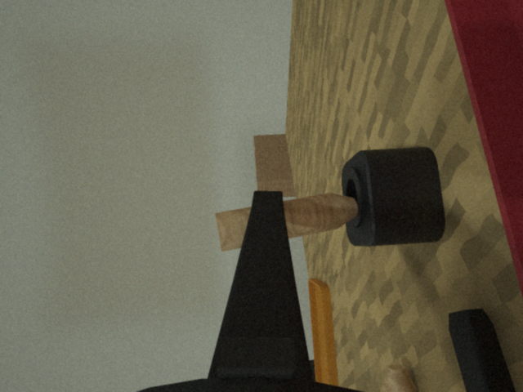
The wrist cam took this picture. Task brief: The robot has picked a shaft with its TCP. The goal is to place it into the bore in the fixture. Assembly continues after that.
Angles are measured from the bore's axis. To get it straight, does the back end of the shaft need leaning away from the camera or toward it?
Away from the camera
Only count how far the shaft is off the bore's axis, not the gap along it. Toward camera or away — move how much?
6.4 mm away from the camera.
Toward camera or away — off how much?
6.4 mm toward the camera.
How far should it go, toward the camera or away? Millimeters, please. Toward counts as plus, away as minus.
-6.4 mm
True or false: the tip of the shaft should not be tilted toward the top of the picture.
True
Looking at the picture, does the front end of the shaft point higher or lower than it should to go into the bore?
higher
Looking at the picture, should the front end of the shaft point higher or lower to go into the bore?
lower
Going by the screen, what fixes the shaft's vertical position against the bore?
Bring it higher
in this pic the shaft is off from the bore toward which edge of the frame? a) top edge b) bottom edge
b
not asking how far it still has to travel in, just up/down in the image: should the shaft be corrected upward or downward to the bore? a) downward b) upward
b
